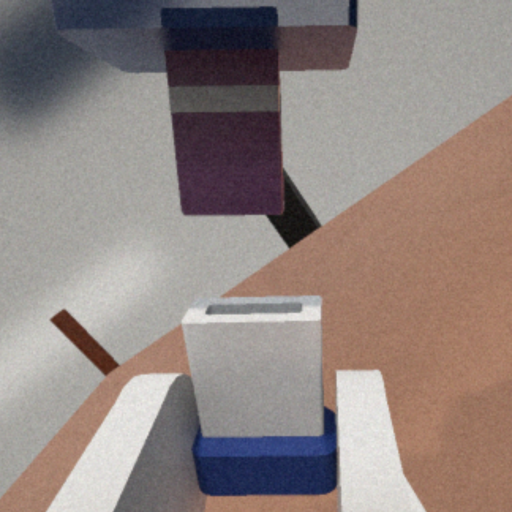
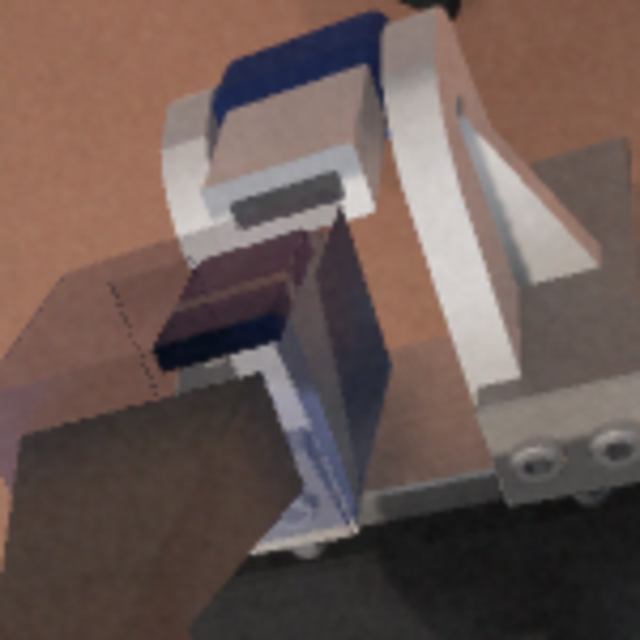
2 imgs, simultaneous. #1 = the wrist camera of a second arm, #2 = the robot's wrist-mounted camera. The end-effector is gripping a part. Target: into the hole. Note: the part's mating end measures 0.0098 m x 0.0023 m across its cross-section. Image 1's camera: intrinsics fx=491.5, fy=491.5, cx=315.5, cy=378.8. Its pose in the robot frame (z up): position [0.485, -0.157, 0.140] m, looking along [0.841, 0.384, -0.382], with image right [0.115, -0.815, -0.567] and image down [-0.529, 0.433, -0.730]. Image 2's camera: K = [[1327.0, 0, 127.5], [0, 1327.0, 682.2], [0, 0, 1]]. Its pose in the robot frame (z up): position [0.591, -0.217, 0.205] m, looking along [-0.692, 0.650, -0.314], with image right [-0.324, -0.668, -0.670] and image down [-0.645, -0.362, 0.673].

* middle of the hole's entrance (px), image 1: [254, 308]
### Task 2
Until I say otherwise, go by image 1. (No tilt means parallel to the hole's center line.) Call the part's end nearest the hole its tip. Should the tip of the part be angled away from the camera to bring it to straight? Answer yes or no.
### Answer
yes
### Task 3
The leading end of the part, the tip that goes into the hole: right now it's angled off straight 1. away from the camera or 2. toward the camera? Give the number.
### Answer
2
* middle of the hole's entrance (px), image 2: [286, 201]
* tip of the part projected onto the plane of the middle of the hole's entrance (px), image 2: [270, 197]
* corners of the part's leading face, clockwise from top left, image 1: [183, 215], [189, 214], [282, 213], [280, 214]
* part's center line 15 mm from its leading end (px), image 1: [221, 32]
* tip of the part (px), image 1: [233, 214]
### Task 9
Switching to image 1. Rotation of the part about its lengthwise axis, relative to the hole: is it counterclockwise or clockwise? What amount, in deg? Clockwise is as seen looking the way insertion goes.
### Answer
0 deg
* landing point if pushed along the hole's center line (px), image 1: [244, 306]
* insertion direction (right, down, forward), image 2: [0.20, -0.75, 0.63]
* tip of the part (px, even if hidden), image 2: [255, 256]
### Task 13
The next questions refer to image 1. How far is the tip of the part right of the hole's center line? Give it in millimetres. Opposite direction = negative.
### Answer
-1
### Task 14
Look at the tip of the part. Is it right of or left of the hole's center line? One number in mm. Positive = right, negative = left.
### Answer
-1
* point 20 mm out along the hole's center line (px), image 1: [232, 91]
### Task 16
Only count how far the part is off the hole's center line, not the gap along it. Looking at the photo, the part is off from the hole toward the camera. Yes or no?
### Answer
No
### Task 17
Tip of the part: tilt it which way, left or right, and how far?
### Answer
2° to the right
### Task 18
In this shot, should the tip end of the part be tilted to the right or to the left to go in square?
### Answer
It should be tilted to the right.
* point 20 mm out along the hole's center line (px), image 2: [254, 333]
